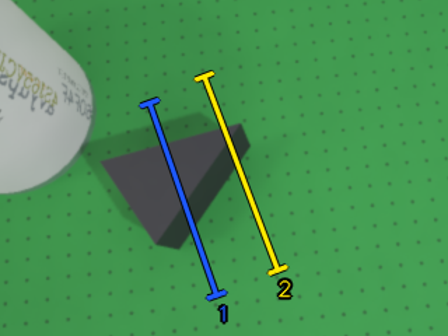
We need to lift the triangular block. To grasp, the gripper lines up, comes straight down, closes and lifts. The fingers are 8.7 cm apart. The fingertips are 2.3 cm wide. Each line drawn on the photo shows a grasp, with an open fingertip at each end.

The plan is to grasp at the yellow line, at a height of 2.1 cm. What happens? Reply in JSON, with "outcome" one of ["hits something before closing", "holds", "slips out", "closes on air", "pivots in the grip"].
{"outcome": "holds"}
